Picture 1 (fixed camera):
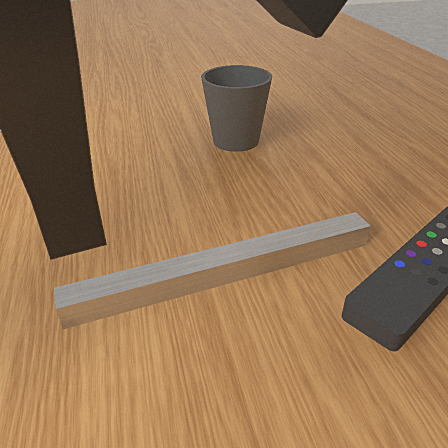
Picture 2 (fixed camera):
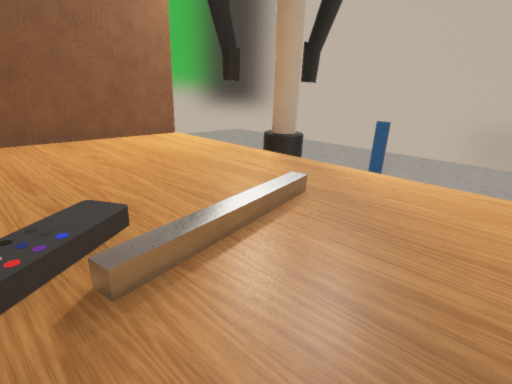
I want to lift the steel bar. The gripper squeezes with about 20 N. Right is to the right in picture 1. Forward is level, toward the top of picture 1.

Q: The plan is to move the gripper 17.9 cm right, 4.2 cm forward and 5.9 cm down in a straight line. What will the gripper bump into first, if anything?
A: Nothing
